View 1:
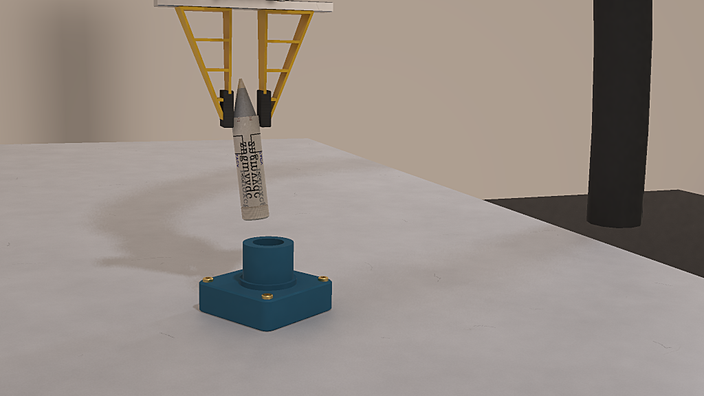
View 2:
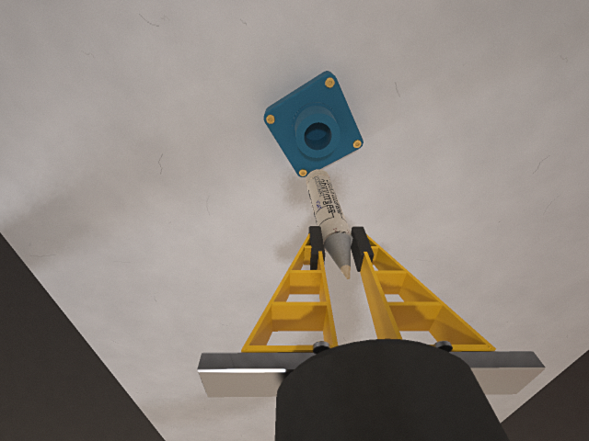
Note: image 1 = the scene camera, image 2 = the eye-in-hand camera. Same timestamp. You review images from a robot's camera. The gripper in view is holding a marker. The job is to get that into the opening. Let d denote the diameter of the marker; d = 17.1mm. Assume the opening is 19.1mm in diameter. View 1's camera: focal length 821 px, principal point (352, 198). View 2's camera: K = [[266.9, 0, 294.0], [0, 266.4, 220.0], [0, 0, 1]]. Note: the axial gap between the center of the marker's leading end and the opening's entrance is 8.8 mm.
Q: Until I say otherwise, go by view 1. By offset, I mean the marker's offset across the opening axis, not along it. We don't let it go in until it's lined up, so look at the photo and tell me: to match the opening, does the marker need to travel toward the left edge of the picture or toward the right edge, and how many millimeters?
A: Toward the right edge, 7.6 mm

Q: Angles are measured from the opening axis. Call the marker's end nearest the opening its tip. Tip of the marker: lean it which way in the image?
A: Left

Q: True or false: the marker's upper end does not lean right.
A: true

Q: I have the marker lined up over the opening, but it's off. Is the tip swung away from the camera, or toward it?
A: Toward the camera.

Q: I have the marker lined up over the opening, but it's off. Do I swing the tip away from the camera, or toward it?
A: Away from the camera.

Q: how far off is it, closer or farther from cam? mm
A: farther, 26.8 mm

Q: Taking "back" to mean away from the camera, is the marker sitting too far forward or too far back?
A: too far back

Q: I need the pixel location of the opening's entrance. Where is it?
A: (268, 242)

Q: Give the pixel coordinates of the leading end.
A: (255, 218)

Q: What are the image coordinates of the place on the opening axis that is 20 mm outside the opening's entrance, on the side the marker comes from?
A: (268, 209)

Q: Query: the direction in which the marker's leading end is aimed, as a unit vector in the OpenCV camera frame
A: [0.09, 0.99, 0.12]

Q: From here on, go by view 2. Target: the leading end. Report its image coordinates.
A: (317, 179)

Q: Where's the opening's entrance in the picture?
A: (317, 136)

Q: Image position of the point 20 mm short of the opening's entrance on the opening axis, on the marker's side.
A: (320, 146)

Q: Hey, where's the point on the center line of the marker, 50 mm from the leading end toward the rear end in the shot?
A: (331, 225)

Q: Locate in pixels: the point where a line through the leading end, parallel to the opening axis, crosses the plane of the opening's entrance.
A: (316, 173)

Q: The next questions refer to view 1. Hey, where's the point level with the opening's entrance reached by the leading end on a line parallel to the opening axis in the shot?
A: (255, 232)

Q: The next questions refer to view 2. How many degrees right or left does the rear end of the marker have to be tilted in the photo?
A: 3° left.

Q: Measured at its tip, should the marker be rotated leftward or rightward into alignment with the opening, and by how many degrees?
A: Rightward, 3°
